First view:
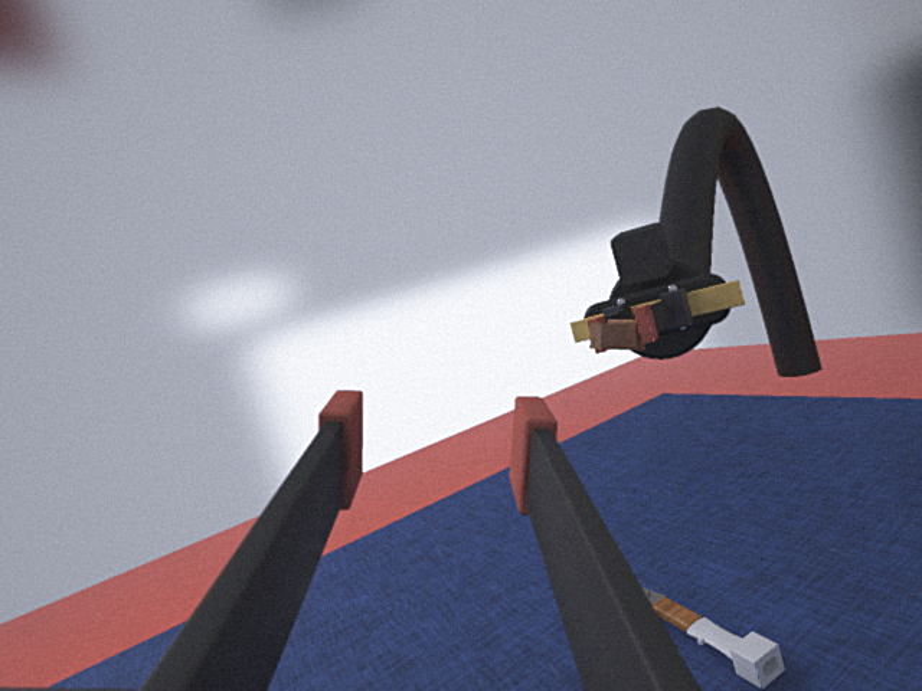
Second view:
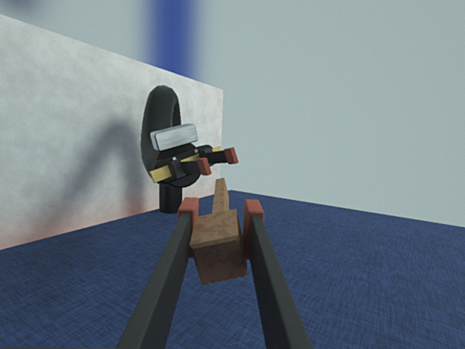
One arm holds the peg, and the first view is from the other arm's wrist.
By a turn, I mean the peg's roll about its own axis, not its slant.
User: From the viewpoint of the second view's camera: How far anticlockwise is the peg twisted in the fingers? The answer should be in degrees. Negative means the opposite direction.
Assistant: 15
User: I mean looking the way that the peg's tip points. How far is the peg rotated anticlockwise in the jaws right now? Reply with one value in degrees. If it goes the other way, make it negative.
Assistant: 15
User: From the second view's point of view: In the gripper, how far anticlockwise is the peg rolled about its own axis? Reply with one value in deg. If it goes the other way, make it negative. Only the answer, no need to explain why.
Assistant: 15
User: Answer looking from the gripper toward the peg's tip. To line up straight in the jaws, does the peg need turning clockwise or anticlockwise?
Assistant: Clockwise
